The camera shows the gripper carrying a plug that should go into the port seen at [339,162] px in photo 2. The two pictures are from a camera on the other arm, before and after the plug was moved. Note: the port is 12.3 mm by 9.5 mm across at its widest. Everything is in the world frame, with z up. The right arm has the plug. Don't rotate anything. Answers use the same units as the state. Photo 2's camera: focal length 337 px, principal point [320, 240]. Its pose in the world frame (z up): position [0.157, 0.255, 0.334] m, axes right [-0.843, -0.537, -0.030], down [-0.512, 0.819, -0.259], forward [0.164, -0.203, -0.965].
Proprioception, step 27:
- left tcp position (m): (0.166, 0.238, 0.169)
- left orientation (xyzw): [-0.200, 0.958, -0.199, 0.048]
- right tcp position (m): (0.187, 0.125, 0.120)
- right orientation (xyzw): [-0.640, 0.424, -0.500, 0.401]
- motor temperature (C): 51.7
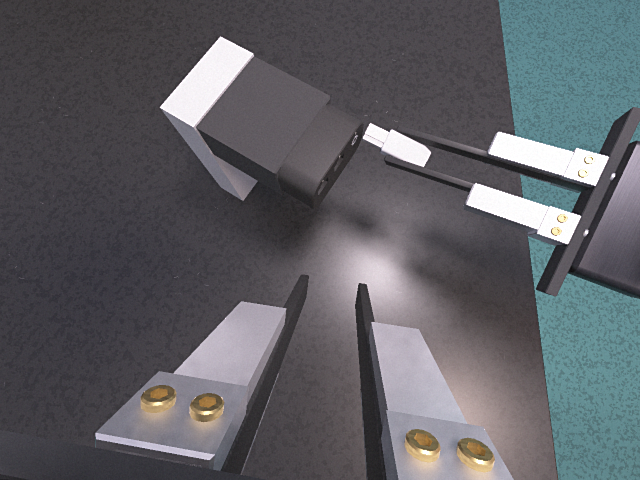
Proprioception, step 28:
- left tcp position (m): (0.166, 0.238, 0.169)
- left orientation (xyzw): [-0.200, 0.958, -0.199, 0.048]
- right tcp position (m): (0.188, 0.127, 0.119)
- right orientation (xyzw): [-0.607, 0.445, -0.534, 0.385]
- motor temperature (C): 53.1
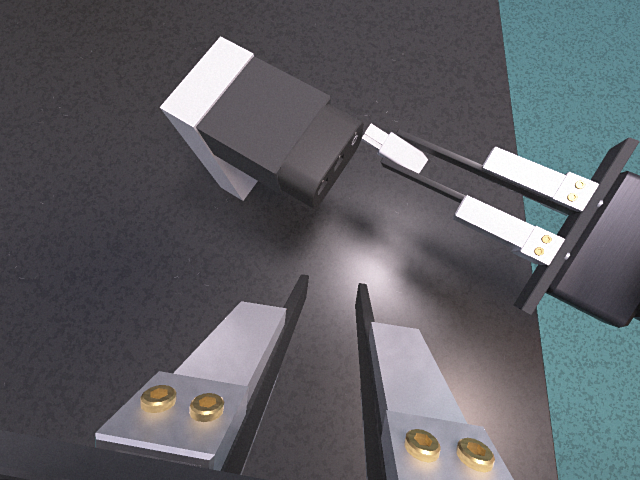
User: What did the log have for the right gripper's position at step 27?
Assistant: (0.187, 0.125, 0.120)
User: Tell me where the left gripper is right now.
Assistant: (0.166, 0.238, 0.169)
